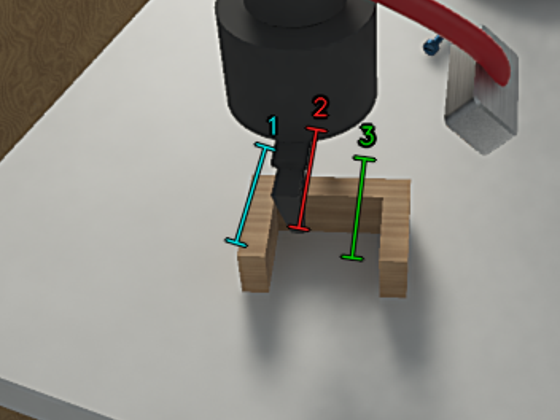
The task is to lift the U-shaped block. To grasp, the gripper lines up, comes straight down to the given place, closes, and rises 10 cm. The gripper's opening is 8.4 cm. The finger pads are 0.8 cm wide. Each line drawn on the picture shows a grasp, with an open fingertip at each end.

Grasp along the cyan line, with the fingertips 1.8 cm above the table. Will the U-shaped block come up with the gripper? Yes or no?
No
